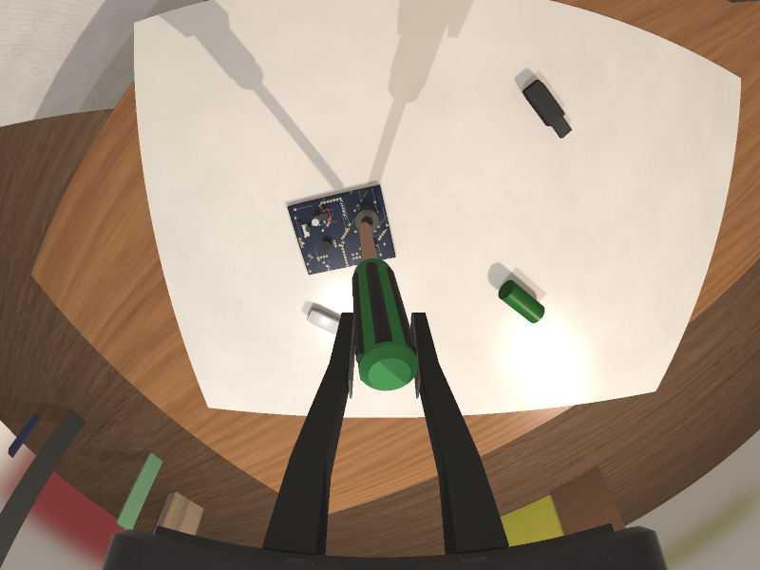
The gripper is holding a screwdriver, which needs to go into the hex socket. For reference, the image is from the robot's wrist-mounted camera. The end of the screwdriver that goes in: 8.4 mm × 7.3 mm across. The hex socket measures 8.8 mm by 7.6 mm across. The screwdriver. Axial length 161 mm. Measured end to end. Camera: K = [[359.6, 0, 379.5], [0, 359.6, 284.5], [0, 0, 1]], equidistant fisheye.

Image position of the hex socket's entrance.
(366, 221)
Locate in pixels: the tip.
(364, 227)
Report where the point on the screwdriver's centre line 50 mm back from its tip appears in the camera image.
(368, 251)
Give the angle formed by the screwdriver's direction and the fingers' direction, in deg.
9 deg
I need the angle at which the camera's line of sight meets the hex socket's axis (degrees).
17 deg
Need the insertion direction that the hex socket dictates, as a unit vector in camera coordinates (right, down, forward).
[0.00, -0.46, 0.89]
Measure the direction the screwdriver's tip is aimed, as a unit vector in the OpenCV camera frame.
[-0.09, -0.44, 0.89]
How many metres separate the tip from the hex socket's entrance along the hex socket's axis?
Unclear from this far: about 0.000 to 0.015 m. A closer look would help.
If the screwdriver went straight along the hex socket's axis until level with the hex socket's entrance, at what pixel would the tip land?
(365, 222)
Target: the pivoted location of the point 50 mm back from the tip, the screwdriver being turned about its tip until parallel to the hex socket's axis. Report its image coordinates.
(361, 252)
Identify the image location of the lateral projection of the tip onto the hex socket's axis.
(366, 225)
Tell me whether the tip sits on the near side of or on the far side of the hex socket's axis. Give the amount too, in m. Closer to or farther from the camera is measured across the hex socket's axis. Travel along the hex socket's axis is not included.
far side, 0.001 m
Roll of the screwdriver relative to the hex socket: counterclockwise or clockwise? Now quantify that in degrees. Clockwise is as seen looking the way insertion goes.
clockwise, 12 deg
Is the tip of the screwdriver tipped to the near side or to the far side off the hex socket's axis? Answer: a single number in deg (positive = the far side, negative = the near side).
1
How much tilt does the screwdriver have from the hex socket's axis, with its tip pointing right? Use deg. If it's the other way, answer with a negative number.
-5
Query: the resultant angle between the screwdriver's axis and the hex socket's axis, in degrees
5 deg
